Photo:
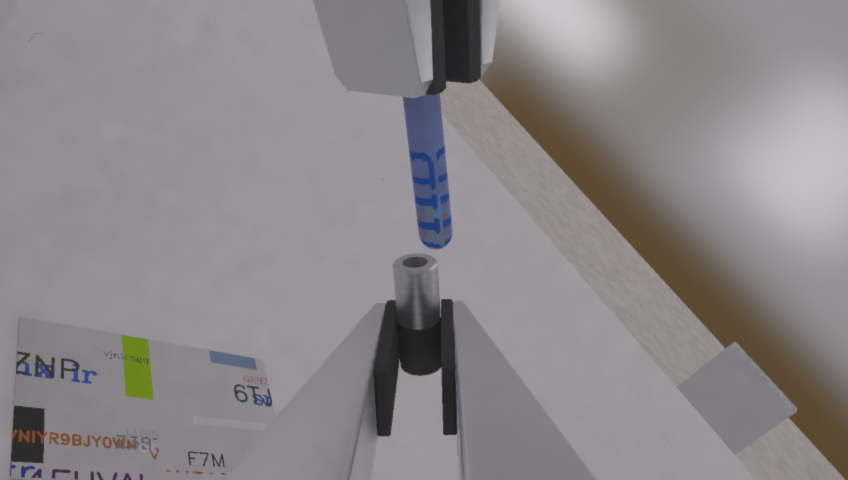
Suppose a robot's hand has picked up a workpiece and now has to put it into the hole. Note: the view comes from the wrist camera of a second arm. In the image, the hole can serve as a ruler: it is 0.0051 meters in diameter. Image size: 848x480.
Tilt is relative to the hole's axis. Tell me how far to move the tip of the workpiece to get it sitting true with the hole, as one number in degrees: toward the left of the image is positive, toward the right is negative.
3°

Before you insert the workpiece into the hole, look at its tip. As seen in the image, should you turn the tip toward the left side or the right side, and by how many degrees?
The left side, 3 degrees

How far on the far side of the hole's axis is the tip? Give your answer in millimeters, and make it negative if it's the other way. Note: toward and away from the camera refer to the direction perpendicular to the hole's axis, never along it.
-40.9

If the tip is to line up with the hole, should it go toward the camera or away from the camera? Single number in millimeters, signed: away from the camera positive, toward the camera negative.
40.9
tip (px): (437, 247)
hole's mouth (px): (415, 262)
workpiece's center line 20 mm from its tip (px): (421, 102)
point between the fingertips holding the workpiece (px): (415, 83)
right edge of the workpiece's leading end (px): (444, 246)
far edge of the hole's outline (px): (414, 256)
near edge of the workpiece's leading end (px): (437, 250)
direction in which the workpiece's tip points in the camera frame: [0.10, 0.89, 0.45]
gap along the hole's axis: 21.3 mm
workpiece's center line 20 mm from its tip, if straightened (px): (429, 98)
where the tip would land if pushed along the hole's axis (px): (443, 379)
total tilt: 5 degrees
